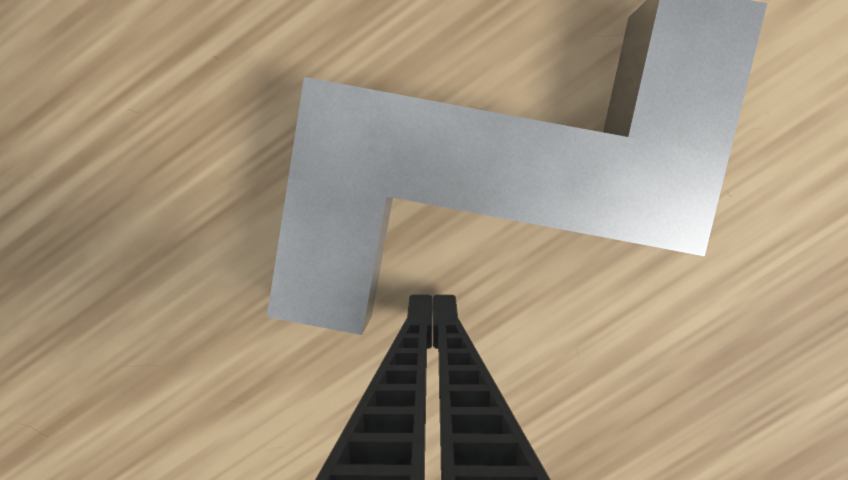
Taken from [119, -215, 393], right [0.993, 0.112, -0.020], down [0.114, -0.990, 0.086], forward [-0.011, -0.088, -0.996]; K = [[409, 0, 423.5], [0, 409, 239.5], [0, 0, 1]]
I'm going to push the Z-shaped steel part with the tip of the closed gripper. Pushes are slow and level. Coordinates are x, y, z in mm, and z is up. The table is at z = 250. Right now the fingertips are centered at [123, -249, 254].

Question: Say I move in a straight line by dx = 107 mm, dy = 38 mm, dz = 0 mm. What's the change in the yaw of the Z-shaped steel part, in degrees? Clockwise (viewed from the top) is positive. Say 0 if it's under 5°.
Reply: 0

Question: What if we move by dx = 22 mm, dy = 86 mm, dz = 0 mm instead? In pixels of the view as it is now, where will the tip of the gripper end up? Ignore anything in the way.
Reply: [528, 57]

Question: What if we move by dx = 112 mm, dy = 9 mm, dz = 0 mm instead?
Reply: [761, 317]
